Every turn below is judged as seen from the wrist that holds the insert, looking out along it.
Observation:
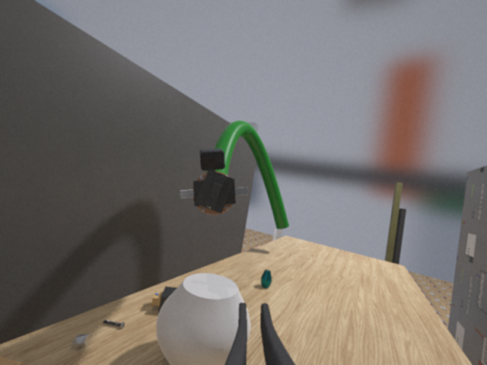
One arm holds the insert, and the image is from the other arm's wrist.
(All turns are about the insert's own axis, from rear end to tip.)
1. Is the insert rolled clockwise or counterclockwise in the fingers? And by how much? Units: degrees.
24.0° counterclockwise
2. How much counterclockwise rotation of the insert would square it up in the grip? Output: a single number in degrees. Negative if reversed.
-24.0
